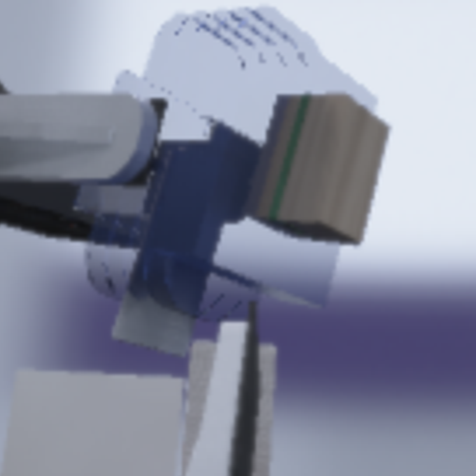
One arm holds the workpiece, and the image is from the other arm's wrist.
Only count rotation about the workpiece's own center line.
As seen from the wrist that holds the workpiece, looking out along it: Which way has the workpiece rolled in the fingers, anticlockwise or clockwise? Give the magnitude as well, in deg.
3° anticlockwise
